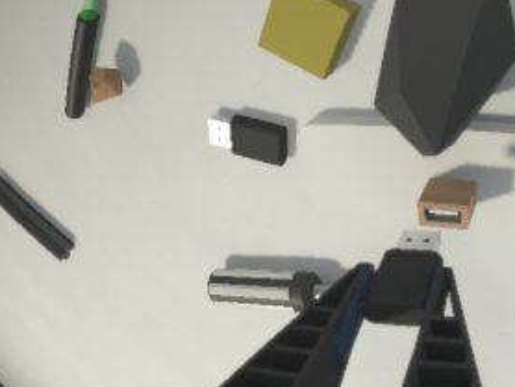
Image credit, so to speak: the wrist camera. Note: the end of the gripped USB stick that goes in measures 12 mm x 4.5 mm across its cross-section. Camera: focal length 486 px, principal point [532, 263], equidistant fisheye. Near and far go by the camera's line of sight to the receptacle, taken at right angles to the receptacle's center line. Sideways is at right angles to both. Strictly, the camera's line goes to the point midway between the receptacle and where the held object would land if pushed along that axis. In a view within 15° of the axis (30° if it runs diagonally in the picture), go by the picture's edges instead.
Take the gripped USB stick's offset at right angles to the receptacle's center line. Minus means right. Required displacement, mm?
-3.6 mm

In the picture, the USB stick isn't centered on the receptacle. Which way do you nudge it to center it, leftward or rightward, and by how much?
Rightward, 3.6 mm

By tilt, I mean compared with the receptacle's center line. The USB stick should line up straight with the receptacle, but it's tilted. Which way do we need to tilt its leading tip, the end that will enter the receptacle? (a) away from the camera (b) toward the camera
b

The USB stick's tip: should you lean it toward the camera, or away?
toward

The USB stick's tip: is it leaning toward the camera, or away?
away

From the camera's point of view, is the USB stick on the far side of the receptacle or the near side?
The near side

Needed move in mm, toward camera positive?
-2.2 mm

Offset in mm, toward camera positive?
2.2 mm
